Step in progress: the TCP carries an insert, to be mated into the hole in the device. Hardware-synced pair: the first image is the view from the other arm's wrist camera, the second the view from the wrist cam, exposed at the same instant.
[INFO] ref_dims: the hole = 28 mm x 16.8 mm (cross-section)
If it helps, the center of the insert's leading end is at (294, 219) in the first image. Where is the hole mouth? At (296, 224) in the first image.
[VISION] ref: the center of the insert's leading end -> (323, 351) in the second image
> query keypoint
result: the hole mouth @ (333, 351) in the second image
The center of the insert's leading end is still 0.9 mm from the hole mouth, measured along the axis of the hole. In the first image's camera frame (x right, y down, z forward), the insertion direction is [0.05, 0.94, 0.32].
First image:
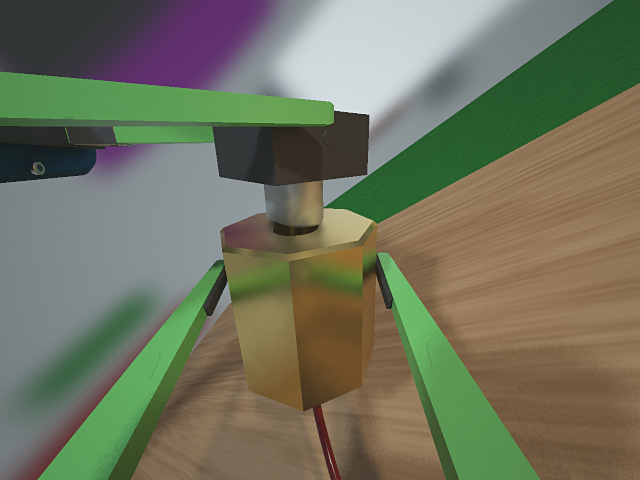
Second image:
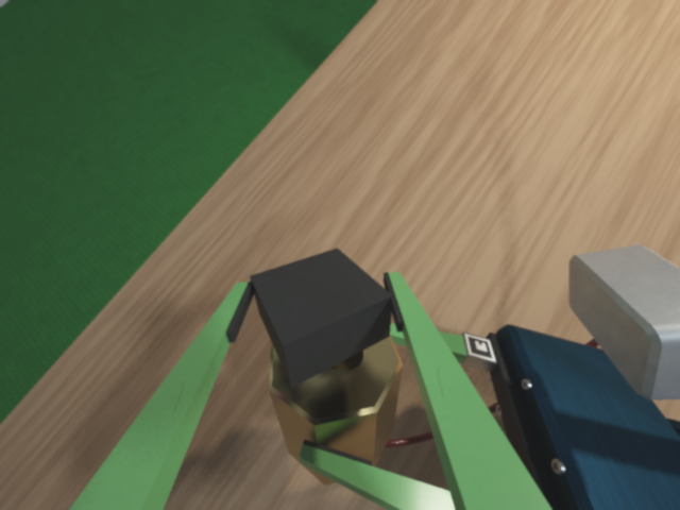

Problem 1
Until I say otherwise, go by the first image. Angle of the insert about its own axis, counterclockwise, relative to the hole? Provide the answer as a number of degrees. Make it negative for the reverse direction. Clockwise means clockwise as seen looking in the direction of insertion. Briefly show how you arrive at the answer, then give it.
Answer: Across its leading end, its midline runs from (278, 223) to (308, 215)
Matched to the hole, that would run from (275, 219) to (313, 218)
So it's rolled about 42° counterclockwise
=> 42

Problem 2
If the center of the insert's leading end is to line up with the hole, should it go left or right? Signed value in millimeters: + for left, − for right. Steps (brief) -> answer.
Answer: Leading end at (294, 219), hole at (296, 224)
Gap along the axis ≈ 0.9 mm
Pushed straight in, it lands at (294, 221)
Its miss has a component of 2.3 px left
Scale that way ≈ 2.48 px/mm
Offset = 2.3 / 2.48 = 0.9 mm
=> -0.9

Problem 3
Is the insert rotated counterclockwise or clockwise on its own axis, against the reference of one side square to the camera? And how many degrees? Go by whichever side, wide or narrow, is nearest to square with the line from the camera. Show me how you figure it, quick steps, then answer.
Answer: Across its leading end, its midline runs from (278, 223) to (308, 215)
Square to the camera, that would run from (274, 220) to (313, 218)
So it's rolled about 35° counterclockwise
=> Counterclockwise, 35°

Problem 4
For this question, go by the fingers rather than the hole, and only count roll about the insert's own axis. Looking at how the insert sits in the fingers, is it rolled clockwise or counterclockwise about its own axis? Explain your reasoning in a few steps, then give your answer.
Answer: Across its leading end, its midline runs from (278, 223) to (308, 215)
Square in the fingers, that would run from (274, 220) to (312, 217)
So it's rolled about 28° counterclockwise
=> Counterclockwise

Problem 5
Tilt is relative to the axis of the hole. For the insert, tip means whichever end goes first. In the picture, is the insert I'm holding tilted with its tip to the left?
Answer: Yes

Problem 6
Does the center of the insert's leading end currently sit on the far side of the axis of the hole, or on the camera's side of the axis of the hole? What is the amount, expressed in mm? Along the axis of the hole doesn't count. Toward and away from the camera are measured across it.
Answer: Far side, 4.4 mm

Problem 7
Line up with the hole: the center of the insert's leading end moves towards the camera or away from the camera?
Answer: Towards
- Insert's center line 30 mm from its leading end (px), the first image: (290, 141)
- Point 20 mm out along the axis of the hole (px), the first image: (292, 172)
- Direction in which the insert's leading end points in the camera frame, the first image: [0.02, 0.95, 0.32]
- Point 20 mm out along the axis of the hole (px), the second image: (331, 321)
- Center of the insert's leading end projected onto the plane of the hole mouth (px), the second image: (323, 352)
